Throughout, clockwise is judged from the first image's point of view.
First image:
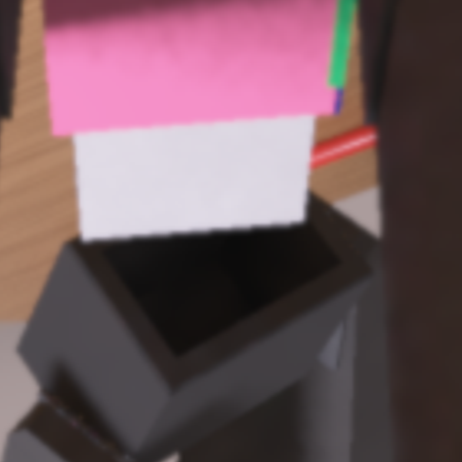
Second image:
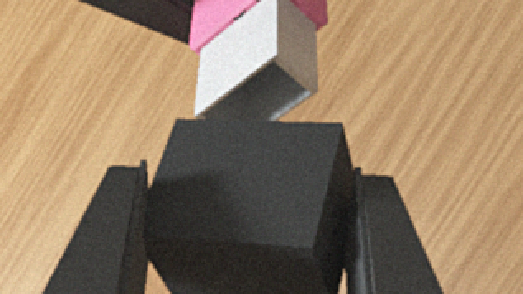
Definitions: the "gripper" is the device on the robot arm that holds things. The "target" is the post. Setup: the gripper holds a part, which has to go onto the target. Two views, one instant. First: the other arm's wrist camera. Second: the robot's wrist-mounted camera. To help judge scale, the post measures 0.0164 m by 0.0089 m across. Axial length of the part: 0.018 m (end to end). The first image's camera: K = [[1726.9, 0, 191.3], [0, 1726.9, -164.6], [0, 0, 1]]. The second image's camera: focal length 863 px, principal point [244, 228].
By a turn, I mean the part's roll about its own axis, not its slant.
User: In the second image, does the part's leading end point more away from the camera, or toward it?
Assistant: away
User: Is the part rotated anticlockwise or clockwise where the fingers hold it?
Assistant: clockwise
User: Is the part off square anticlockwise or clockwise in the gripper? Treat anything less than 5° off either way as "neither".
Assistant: clockwise
